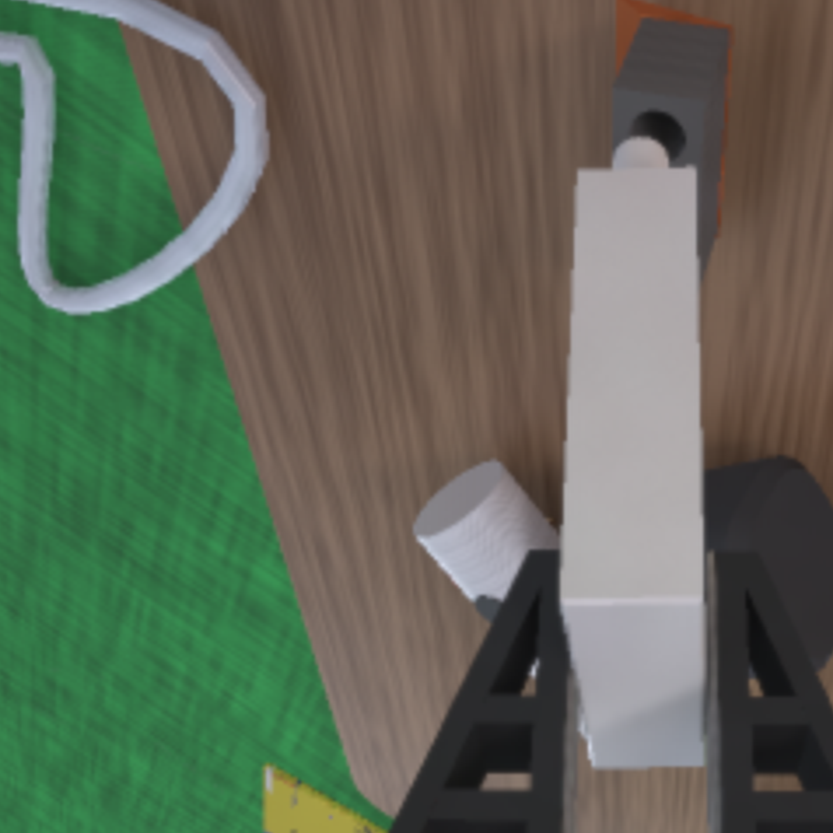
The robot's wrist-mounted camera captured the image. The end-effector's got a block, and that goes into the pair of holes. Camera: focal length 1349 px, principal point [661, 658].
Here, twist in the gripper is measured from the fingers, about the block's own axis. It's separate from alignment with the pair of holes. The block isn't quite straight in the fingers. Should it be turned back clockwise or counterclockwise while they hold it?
It should be turned back clockwise, 2.9 degrees.

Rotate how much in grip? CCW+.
-2.9°

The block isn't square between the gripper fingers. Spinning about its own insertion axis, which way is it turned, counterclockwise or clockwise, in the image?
counterclockwise

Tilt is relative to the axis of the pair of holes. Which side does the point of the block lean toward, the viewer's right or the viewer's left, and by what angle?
The viewer's left, 13.8°

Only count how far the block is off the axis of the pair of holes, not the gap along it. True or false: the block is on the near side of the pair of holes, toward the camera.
True

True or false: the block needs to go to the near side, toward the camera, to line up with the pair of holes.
False

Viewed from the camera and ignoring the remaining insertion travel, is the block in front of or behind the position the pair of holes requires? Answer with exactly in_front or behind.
in_front

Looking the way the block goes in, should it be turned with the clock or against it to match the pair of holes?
With it

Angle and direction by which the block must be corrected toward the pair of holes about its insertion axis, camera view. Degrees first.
2.6° clockwise

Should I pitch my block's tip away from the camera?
Yes.

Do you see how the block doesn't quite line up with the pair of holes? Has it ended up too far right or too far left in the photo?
It's ended up too far left.
